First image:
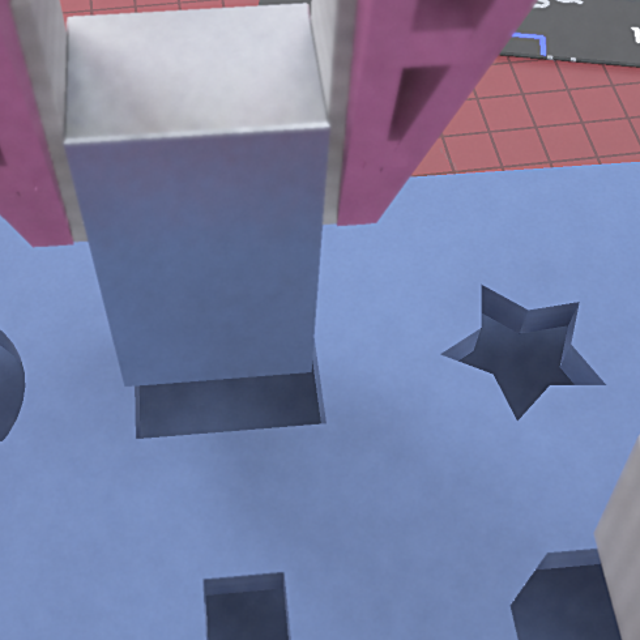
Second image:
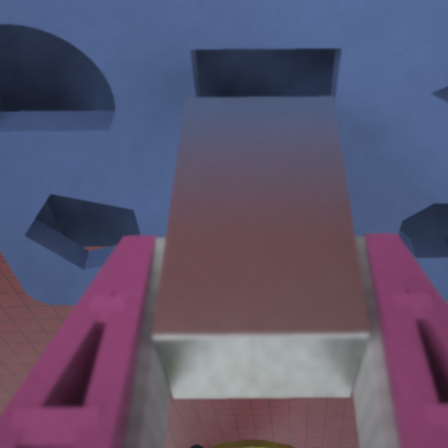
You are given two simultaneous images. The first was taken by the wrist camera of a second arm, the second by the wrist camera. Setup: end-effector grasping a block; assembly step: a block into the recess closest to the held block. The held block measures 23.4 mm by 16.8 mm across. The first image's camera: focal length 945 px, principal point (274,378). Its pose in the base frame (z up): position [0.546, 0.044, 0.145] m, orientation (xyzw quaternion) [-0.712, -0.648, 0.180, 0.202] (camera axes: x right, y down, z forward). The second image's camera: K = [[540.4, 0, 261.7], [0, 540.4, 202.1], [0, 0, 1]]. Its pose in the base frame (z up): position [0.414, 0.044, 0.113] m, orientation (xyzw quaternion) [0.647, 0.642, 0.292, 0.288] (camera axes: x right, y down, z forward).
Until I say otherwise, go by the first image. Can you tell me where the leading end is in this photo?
(214,325)
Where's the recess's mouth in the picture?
(226,371)
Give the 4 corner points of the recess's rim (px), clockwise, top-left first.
(133,321), (310,308), (326,423), (135,439)
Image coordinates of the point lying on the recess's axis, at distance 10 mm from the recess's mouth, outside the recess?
(223,330)
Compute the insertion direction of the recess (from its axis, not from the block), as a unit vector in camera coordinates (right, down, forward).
[-0.01, 0.52, 0.85]
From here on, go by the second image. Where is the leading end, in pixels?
(259,136)
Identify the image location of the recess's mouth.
(265,94)
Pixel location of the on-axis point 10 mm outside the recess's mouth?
(266,130)
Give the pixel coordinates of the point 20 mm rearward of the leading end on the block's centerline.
(260,228)
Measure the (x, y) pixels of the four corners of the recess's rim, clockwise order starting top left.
(190,49), (341,48), (331,133), (200,134)
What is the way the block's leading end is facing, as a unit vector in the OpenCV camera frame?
[-0.01, -0.75, 0.66]
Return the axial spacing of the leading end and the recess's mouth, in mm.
11.4 mm
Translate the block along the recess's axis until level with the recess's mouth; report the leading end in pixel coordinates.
(259,94)
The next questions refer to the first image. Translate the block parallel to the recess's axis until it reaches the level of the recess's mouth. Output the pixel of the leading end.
(218,371)
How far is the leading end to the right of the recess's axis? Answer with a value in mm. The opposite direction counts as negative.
-1.2
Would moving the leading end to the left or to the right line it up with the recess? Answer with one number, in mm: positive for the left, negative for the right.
-1.2
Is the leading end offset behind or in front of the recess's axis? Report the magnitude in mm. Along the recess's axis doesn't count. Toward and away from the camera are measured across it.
0.0 mm
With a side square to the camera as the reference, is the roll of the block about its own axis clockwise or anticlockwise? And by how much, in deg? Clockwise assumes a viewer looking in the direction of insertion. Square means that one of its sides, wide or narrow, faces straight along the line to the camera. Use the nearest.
0°
